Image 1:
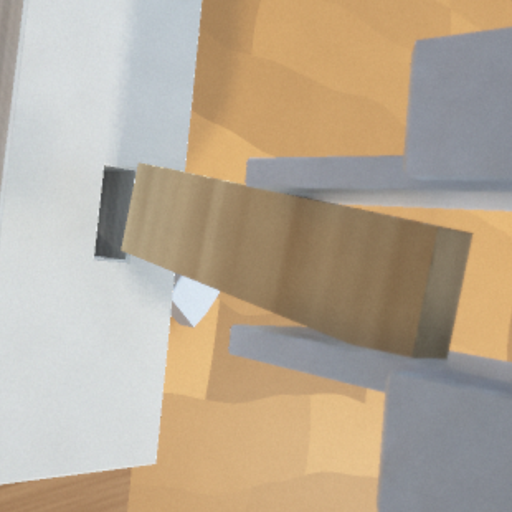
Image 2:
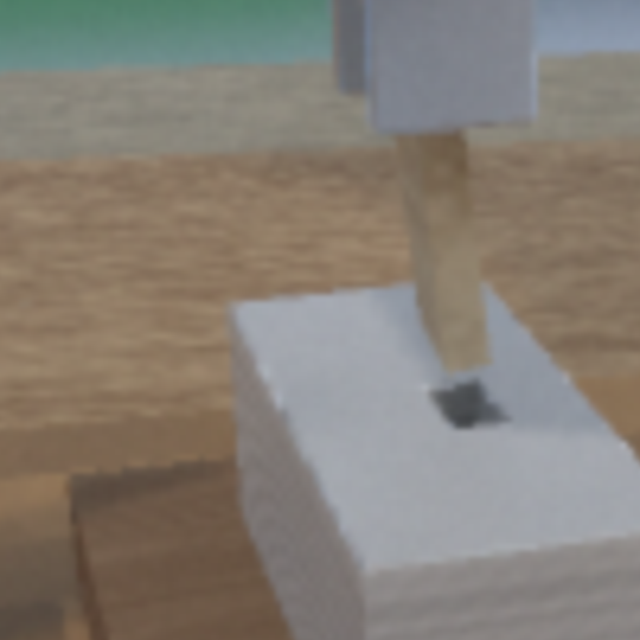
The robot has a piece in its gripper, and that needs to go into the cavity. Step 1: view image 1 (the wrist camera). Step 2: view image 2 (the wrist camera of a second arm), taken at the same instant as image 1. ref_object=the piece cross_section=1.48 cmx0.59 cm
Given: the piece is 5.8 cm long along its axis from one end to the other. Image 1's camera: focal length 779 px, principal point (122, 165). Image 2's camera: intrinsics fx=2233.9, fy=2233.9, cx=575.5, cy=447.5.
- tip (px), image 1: (143, 208)
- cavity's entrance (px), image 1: (116, 213)
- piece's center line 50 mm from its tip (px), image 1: (382, 281)
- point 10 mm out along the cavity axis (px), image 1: (154, 215)
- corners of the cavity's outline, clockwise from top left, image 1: (105, 165), (136, 170), (127, 260), (95, 257)
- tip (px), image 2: (455, 343)
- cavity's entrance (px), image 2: (464, 403)
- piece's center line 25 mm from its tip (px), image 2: (433, 168)
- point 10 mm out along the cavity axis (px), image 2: (462, 331)
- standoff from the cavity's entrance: 8.0 mm
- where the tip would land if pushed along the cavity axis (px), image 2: (456, 401)
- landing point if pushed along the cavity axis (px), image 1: (113, 206)
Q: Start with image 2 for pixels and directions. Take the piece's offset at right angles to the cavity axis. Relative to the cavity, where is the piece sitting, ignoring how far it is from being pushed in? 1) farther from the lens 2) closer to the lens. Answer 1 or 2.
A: 1
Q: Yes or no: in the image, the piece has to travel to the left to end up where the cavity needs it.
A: No
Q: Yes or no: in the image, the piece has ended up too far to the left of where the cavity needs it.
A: Yes
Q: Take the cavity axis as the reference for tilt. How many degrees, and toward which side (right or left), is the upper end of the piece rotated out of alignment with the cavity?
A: 5° to the left
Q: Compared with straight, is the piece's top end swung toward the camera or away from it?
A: The top end is swung toward the camera.
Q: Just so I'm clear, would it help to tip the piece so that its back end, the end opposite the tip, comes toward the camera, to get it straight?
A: No
